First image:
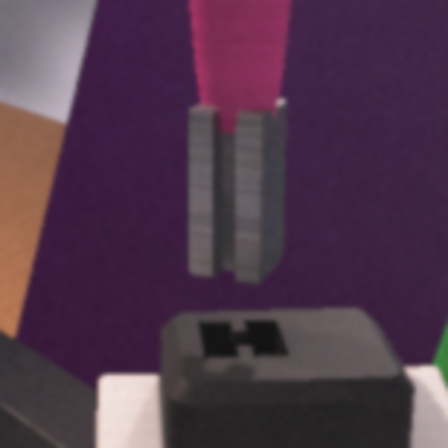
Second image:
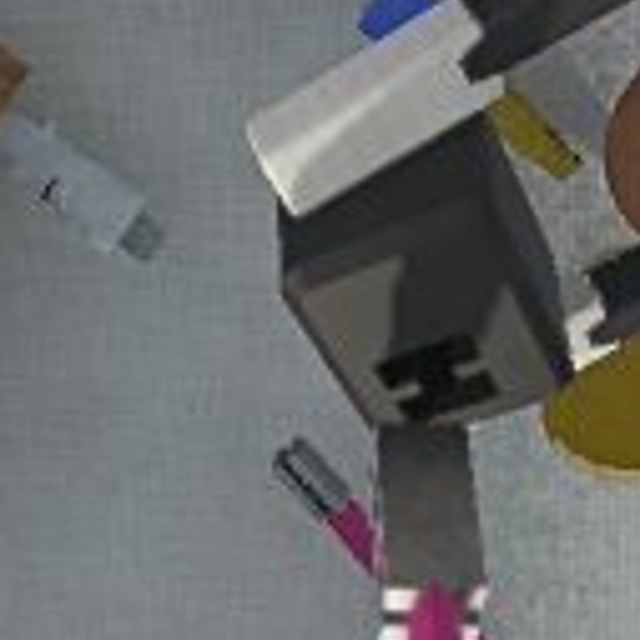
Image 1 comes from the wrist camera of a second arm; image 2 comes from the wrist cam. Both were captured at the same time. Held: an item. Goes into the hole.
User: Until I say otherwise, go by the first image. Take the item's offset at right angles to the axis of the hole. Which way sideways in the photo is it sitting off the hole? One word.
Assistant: left

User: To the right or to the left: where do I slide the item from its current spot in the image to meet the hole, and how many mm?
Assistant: To the right, 0.7 mm

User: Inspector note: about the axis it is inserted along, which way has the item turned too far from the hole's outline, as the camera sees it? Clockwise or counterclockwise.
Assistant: clockwise

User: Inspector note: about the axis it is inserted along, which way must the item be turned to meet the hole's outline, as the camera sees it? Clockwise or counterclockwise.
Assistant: counterclockwise

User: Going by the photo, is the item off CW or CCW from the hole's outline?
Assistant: It's off 27° CW.

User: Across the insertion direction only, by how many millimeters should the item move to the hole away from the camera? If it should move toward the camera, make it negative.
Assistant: -3.1 mm
